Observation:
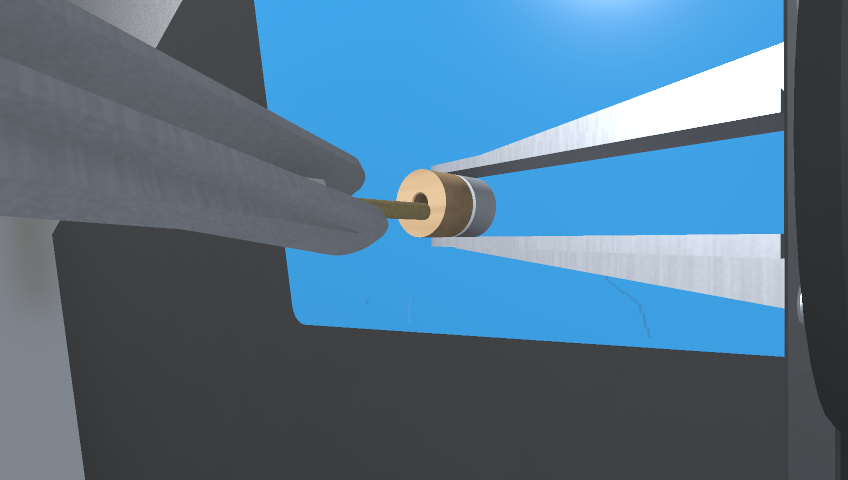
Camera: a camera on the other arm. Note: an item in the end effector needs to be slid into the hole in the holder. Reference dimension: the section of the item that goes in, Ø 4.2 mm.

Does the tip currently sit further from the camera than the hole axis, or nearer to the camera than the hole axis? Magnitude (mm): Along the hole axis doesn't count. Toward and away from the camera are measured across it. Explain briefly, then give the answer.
Tip at (424, 211), hole at (419, 203)
Gap along the axis ≈ 2.4 mm
Pushed straight in, it lands at (430, 212)
Its miss has a component of 11.3 px nearer to the camera
Scale that way ≈ 2.84 px/mm
Offset = 11.3 / 2.84 = 4.0 mm
=> nearer, 4.0 mm
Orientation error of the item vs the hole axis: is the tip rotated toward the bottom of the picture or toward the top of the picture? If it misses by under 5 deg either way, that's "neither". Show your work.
Tip at (424, 211)
10 mm back along its center line: (395, 209)
If it were straight, that would be at (395, 209)
The difference has a component of 0.2 px toward the bottom of the picture
At about 4.26 px/mm, that's 0.2 / 4.26 = 0.0 mm
Its tail end leans asin(0.0 / 10) = 0° that way
=> neither
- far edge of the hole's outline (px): (412, 202)
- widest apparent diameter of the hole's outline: 20 px
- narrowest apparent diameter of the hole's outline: 14 px
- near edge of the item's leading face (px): (430, 212)
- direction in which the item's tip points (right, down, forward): [0.67, -0.01, 0.74]
